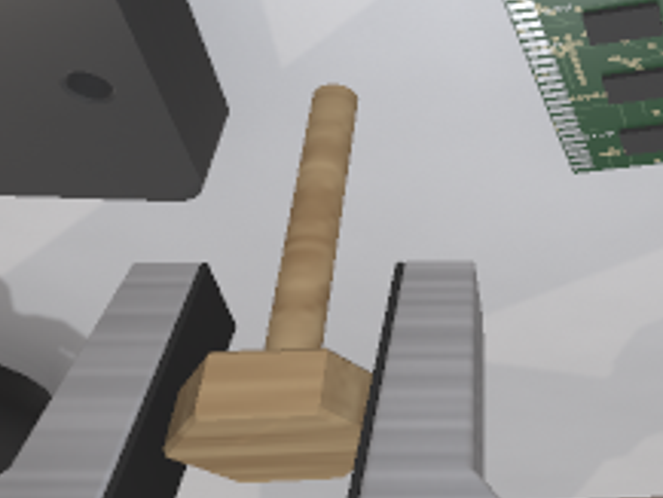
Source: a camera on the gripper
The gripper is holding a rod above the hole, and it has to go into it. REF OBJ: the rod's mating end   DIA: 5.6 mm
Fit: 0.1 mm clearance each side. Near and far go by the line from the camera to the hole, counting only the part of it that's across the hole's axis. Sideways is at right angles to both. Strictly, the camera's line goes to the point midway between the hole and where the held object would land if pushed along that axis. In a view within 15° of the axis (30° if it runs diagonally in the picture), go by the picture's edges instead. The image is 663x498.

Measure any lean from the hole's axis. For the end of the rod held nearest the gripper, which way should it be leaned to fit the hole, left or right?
left
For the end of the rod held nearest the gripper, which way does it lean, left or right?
right
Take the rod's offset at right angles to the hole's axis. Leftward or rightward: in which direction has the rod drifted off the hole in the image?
Rightward
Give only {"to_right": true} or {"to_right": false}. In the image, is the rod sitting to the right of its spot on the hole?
{"to_right": true}
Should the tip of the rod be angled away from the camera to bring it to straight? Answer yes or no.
no
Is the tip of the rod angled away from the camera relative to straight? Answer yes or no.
yes
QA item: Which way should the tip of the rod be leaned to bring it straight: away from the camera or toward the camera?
The tip should be leaned 3° toward the camera.
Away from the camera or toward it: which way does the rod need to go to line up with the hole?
away
